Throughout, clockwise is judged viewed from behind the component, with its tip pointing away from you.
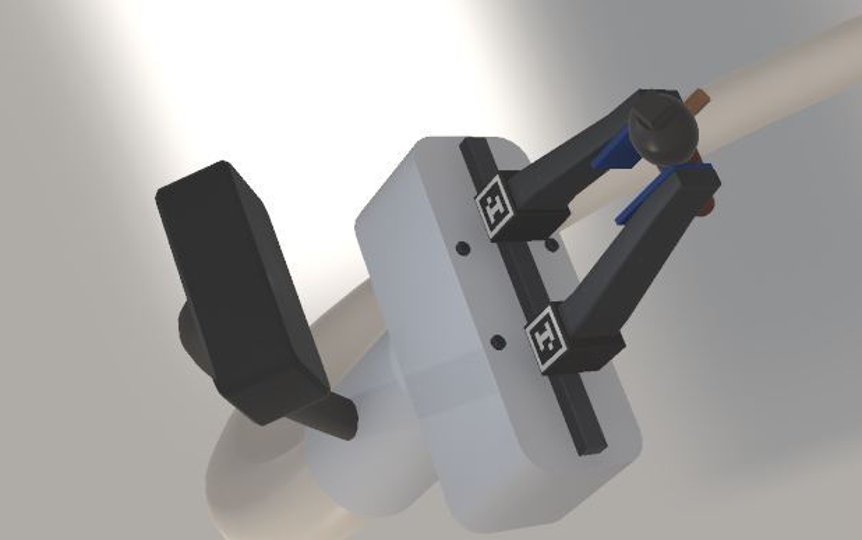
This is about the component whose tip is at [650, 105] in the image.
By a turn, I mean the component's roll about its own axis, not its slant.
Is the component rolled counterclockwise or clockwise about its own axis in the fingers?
Clockwise
